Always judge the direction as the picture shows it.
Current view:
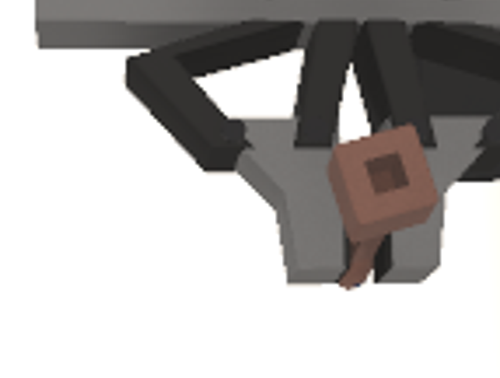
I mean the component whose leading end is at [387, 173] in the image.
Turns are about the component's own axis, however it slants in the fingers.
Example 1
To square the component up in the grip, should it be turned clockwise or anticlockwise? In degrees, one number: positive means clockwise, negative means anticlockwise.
+16

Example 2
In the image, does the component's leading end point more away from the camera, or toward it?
Toward
